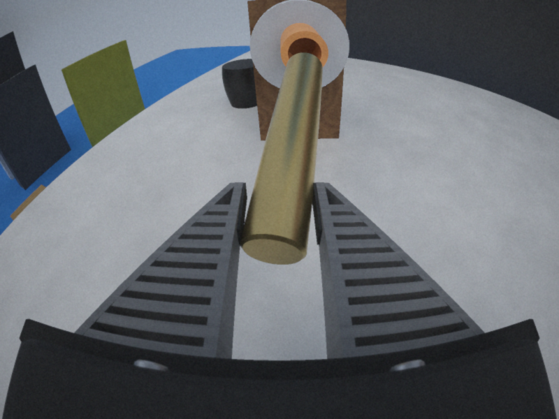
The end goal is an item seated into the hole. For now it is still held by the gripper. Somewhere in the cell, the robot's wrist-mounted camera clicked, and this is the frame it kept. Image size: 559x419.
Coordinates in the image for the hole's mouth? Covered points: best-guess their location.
(304,53)
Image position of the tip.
(304,67)
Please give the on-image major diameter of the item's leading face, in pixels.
32 px
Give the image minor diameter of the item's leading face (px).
27 px
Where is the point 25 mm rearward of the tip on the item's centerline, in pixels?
(300,93)
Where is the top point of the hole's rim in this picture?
(305,37)
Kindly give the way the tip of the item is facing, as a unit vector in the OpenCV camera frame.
[0.15, -0.84, 0.53]
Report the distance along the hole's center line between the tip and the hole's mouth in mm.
Unclear from nearly end-on: probably 8 to 26 mm. A look from the side would settle it.
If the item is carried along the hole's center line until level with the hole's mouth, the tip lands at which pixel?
(301,57)
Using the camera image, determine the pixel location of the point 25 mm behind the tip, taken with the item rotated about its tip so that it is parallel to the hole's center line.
(309,82)
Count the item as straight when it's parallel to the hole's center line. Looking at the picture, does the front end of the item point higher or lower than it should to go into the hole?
higher
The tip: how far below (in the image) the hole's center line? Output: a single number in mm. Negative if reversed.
+2.5
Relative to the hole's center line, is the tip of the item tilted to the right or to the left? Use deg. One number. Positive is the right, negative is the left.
+8
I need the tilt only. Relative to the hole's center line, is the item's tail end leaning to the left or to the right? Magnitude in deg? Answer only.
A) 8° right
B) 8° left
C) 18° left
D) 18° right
B
